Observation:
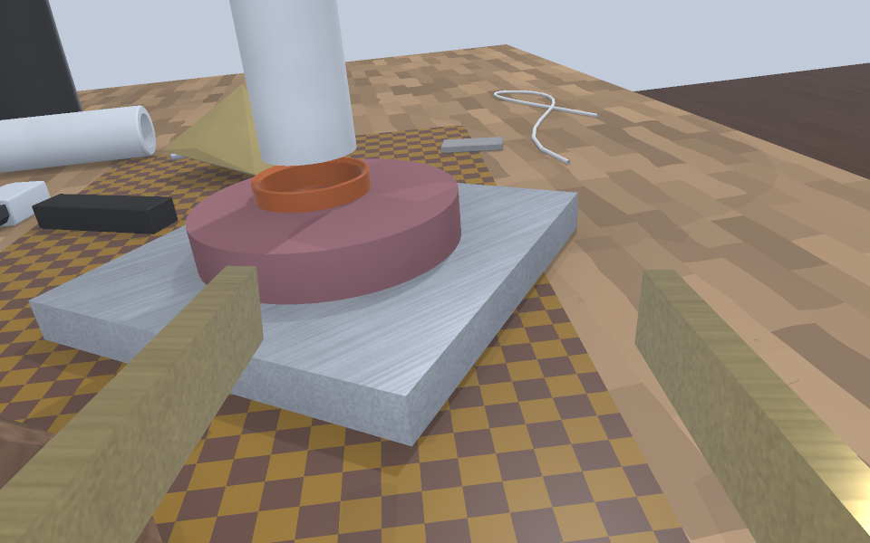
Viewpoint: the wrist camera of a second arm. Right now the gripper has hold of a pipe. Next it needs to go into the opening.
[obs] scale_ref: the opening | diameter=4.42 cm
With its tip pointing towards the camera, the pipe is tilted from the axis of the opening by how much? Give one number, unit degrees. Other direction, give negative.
0
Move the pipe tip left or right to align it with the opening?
Left
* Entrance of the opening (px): [310, 173]
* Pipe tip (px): [309, 151]
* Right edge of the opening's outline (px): [361, 166]
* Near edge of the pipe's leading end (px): [311, 164]
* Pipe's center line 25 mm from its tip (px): [299, 91]
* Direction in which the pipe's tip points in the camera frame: [0.08, 0.90, 0.43]
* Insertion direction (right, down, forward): [0.08, 0.90, 0.44]
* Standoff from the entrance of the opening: 9.6 mm
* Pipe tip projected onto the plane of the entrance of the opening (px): [313, 173]
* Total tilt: 0°
